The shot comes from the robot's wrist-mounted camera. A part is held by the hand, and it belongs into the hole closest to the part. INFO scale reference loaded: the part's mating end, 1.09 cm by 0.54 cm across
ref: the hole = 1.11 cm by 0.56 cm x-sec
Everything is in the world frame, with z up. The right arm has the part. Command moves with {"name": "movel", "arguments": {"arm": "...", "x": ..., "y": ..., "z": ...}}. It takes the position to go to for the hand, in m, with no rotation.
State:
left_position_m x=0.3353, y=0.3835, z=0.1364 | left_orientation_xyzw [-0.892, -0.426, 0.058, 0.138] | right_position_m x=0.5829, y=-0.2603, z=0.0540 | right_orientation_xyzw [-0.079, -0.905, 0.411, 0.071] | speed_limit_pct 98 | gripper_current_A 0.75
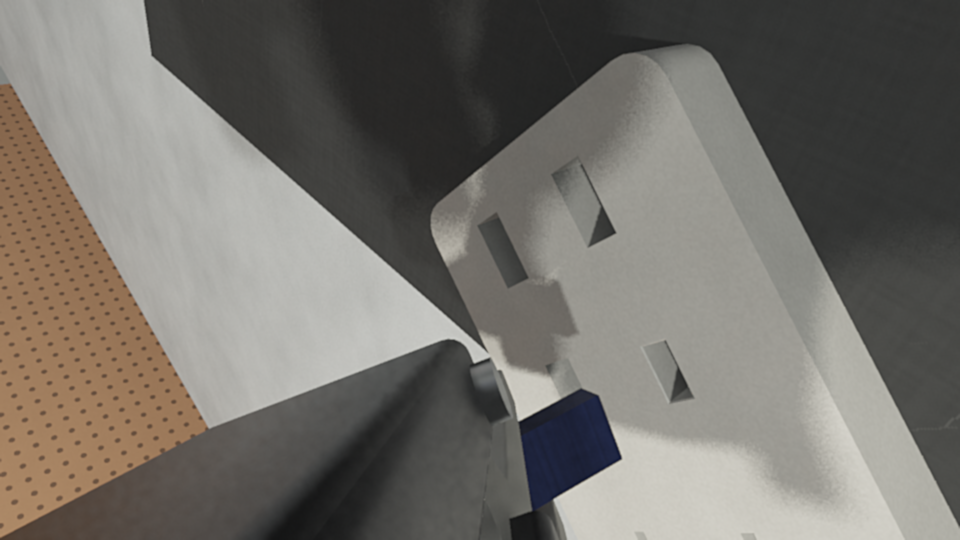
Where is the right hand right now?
x=0.5829, y=-0.2603, z=0.0540
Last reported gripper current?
0.75 A
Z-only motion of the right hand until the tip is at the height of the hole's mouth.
{"name": "movel", "arguments": {"arm": "right", "x": 0.5829, "y": -0.2603, "z": 0.0315}}
